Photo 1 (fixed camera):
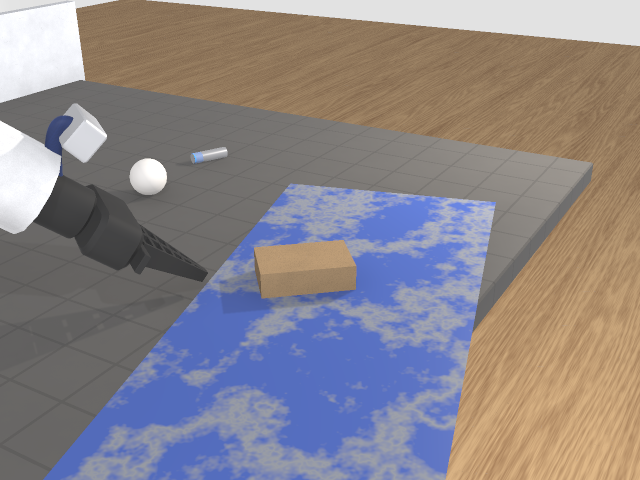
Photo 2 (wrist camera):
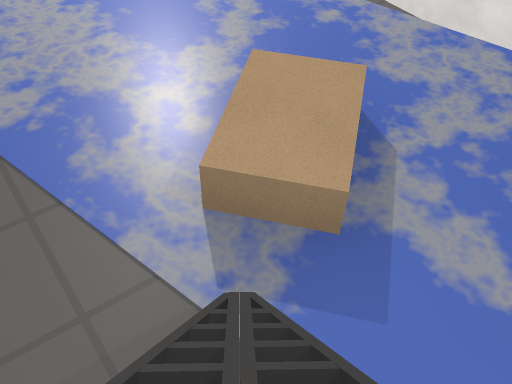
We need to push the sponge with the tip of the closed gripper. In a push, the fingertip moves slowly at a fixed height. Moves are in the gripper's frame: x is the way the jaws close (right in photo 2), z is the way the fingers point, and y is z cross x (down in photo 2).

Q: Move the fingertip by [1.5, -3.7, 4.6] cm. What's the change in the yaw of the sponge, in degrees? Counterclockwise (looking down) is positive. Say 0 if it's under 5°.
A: 0

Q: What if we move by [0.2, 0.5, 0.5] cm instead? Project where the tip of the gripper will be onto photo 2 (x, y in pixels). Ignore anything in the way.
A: [246, 316]
